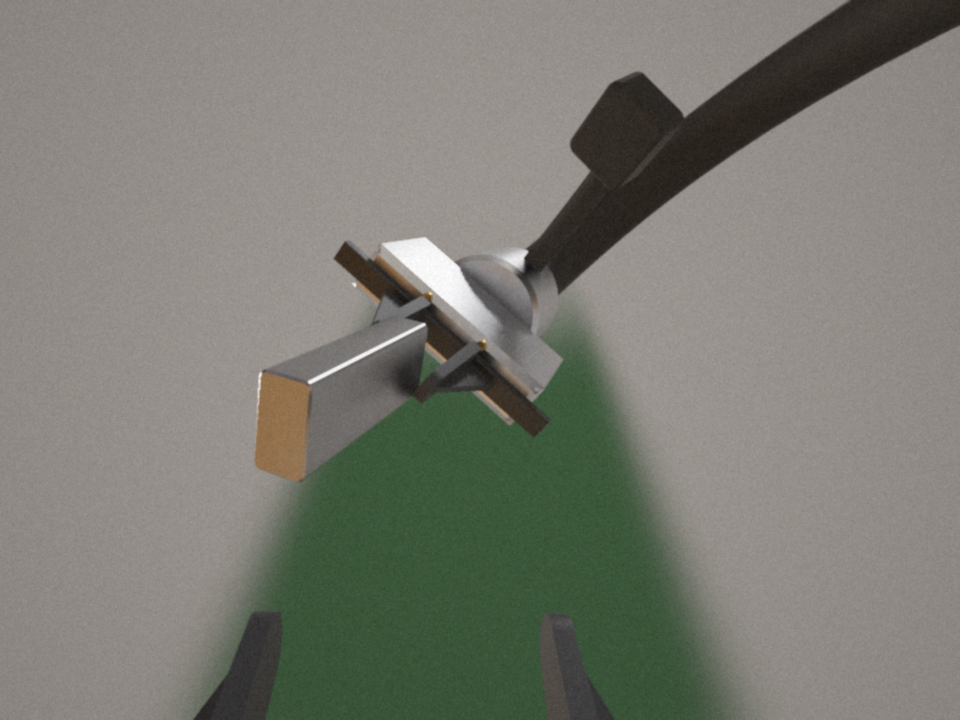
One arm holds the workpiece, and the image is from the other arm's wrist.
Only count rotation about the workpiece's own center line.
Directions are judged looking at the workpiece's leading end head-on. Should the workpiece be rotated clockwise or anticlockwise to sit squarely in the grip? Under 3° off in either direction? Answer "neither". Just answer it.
Clockwise
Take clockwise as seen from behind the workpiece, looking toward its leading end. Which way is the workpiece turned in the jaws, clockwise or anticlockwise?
Clockwise
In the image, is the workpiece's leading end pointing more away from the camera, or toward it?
Toward
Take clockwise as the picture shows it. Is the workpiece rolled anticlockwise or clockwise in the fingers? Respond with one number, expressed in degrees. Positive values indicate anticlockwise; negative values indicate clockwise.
28
